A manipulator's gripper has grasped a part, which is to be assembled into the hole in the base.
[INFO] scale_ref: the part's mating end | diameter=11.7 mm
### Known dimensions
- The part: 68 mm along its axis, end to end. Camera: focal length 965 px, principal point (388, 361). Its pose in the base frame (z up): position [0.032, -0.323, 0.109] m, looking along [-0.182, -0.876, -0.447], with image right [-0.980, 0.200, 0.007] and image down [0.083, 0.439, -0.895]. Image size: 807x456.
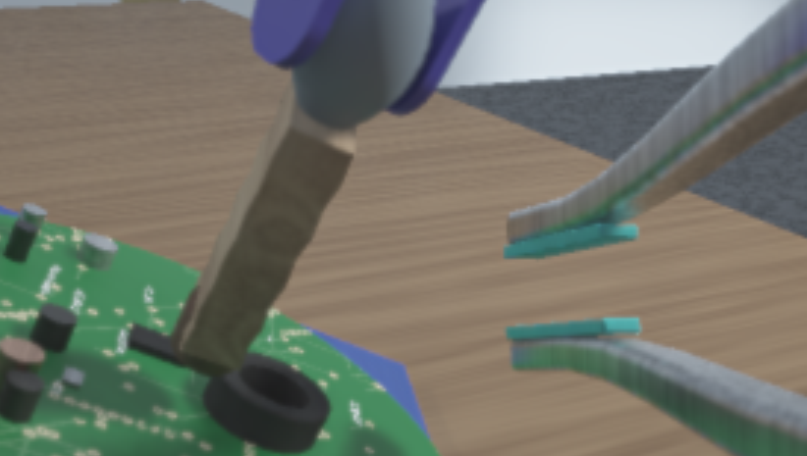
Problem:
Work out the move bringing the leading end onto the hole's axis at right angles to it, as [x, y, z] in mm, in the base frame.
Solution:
[-13.1, -5.3, -6.4]
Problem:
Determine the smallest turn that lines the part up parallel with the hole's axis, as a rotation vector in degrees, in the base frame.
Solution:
[18, -3, 9]
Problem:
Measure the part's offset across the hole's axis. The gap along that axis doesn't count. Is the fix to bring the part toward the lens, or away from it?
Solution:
Away from the lens, 9 mm.
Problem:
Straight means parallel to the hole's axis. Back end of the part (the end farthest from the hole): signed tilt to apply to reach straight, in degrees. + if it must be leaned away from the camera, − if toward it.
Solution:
20.5°
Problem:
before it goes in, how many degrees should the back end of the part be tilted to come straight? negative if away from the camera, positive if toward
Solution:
-20.5°
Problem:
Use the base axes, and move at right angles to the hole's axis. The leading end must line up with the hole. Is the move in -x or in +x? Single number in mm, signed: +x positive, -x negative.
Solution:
-13
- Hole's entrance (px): (276, 383)
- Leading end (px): (205, 349)
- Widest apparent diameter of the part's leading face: 71 px
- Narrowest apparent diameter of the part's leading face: 49 px
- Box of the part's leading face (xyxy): [170, 322, 238, 376]
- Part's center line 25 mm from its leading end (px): (261, 236)
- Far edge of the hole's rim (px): (281, 369)
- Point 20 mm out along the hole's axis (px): (326, 282)
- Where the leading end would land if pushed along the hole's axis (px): (195, 370)
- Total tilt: 20.6°
